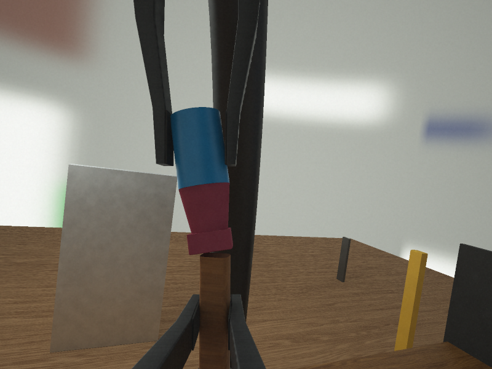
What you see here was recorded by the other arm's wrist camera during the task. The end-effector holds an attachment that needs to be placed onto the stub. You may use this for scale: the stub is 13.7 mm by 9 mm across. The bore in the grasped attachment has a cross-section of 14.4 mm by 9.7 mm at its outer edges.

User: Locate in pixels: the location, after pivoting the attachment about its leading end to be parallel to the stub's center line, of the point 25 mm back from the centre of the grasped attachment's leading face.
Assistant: [212, 197]
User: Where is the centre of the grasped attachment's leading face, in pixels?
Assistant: [212, 250]
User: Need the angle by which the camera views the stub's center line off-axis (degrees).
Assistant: 77
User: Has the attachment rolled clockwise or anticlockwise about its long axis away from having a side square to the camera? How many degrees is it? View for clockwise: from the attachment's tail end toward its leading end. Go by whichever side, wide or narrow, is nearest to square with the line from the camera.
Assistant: 7 degrees clockwise
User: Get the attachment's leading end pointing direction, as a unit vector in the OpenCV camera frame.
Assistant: [0.14, 0.98, -0.11]
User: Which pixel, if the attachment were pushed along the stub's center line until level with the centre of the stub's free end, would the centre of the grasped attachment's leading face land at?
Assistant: [212, 254]
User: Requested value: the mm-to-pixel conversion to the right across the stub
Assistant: 2.1
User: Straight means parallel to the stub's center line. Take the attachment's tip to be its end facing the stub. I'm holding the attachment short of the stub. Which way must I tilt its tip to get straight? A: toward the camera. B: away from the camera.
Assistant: B
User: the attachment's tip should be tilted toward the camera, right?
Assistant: no
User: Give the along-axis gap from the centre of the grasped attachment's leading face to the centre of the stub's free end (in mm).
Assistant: 2.1
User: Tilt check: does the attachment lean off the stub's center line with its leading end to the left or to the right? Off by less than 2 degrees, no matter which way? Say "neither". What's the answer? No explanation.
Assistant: right
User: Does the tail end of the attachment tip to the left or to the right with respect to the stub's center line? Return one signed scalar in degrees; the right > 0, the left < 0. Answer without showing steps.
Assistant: -8
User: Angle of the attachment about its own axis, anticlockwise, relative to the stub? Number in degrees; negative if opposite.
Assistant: 14
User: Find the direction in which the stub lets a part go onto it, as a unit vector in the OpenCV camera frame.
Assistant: [-0.01, 1.00, -0.02]
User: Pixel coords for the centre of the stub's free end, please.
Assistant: [215, 255]
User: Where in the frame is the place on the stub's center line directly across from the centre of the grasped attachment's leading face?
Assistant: [215, 250]
